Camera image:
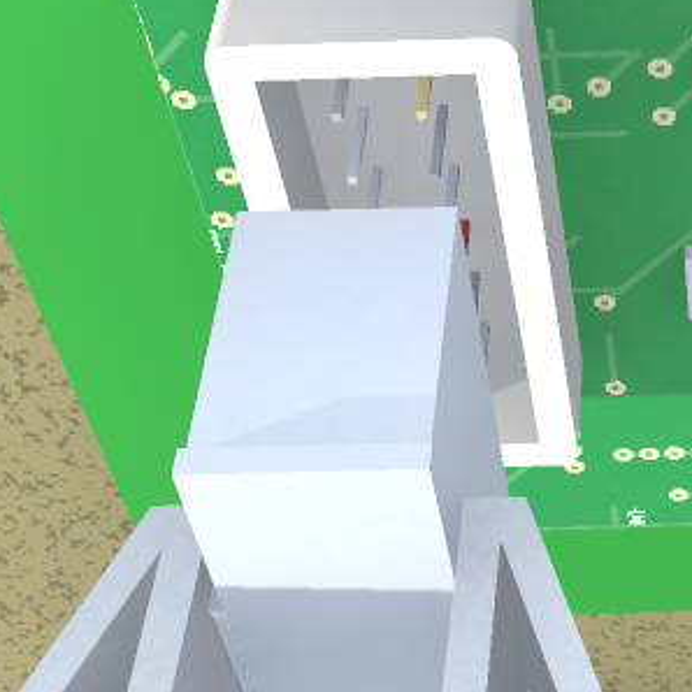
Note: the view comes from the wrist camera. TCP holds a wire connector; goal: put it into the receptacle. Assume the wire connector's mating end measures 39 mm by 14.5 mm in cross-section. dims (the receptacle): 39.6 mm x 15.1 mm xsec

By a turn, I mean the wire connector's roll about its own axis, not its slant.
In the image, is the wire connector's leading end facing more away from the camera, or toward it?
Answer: Away
